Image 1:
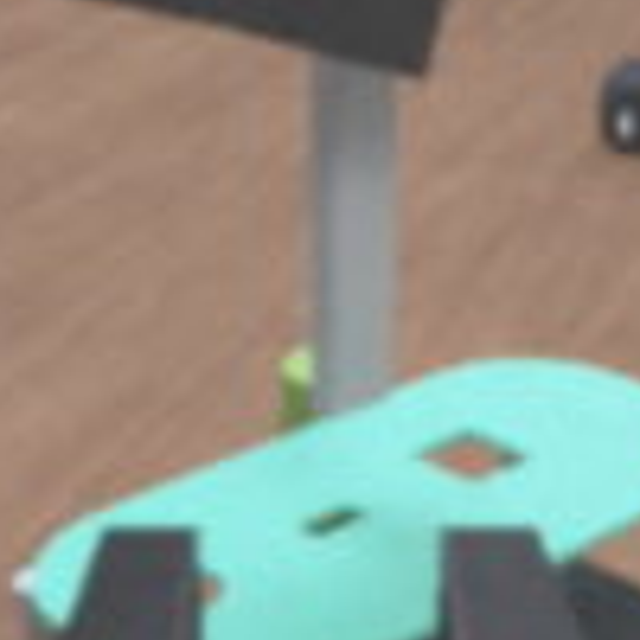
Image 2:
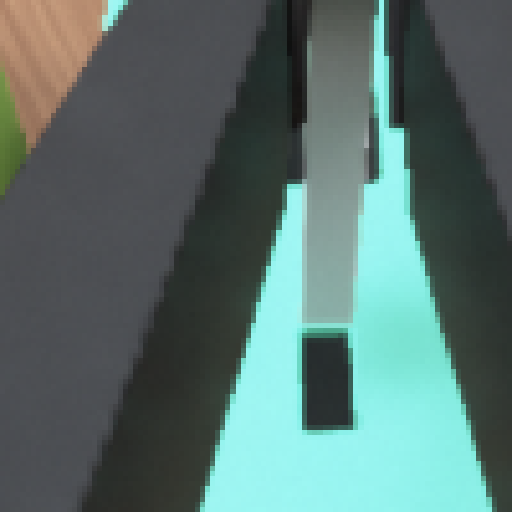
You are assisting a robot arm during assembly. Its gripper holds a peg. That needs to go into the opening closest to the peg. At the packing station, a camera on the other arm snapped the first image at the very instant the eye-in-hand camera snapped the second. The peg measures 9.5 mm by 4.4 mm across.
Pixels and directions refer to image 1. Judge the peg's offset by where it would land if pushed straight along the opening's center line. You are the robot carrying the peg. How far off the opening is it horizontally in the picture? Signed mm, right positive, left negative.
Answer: +2 mm

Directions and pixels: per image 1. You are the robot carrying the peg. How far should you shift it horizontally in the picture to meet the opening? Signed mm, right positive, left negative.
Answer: -2 mm

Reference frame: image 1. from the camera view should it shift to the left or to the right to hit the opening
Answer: to the left

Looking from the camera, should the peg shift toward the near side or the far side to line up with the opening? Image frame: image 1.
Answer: Near side
